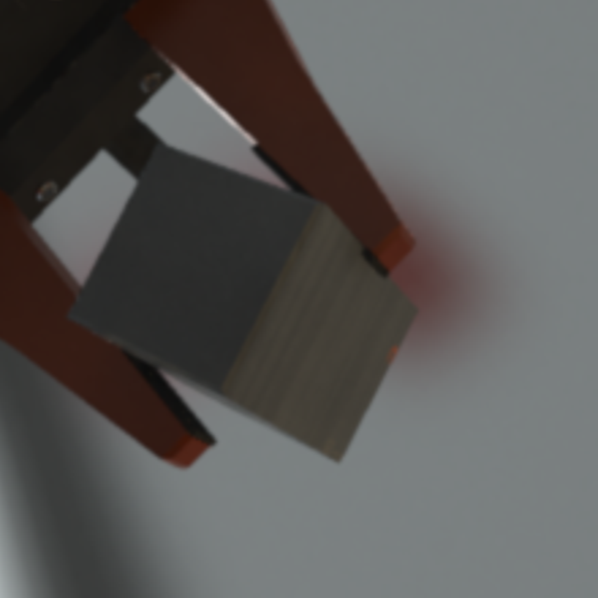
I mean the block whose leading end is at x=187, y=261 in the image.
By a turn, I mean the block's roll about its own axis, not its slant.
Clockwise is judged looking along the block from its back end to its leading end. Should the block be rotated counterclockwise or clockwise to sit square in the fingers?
Counterclockwise
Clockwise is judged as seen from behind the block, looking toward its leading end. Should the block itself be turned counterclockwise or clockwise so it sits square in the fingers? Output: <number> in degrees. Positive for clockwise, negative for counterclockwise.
-20.2
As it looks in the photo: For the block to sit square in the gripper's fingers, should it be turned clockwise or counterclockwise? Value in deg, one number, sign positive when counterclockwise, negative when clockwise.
-20.2
